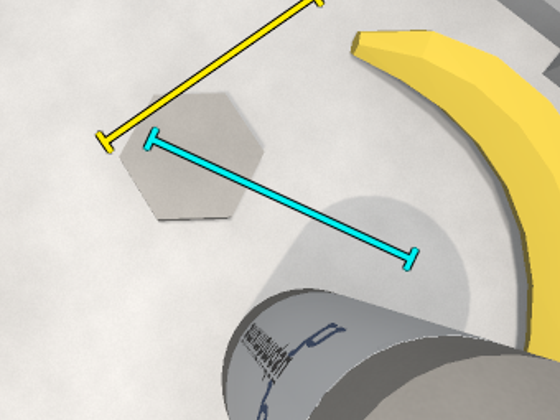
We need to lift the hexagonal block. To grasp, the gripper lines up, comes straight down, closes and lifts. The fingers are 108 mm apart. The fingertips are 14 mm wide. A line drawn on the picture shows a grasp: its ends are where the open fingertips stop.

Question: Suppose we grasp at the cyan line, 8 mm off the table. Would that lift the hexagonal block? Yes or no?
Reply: No
